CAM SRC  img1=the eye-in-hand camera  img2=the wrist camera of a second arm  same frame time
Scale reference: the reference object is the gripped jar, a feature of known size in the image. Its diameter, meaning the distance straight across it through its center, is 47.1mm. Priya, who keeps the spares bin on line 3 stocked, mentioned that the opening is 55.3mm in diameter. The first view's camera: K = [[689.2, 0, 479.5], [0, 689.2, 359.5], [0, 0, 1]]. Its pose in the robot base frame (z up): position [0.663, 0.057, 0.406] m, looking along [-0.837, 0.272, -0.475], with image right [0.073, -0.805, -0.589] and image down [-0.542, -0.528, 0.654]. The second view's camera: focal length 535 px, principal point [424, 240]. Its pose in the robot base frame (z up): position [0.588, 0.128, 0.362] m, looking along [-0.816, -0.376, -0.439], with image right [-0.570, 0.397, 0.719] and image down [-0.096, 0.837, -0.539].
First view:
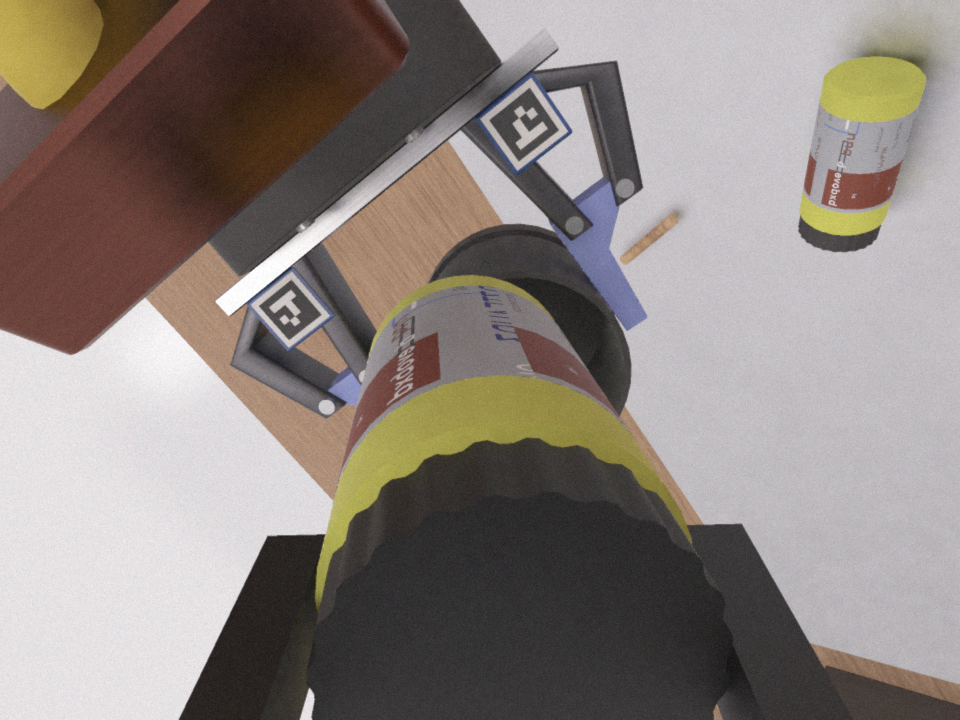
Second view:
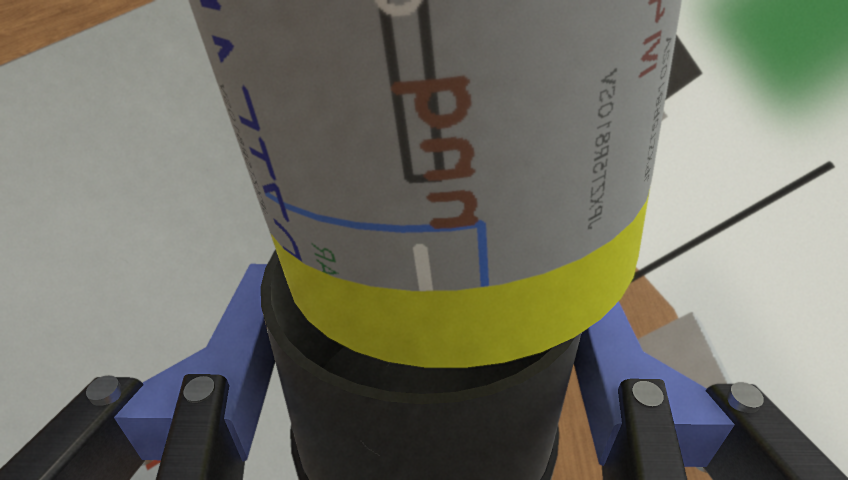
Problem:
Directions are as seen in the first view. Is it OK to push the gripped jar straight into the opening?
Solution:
No. Swing the gripped jar's rear end 5° left and 3° away from the camera, pivoting on its leading end. Shift the gripped jar 13.2 mm right and 10.1 mm away from the camera. Then guide it straight in.
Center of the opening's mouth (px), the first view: [521, 378]
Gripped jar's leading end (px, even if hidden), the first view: [468, 371]
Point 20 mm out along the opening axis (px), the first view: [524, 411]
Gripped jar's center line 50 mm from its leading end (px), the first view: [486, 469]
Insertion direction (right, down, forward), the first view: [0.01, -0.38, 0.93]
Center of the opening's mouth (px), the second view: [424, 269]
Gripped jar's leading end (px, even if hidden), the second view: [457, 244]
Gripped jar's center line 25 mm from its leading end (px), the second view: [441, 68]
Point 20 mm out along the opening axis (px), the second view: [424, 174]
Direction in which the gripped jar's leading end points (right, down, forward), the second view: [0.11, 0.80, 0.59]
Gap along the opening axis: 18.0 mm
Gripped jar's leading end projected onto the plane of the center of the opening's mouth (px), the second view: [453, 333]
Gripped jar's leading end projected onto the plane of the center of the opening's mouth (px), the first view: [470, 344]
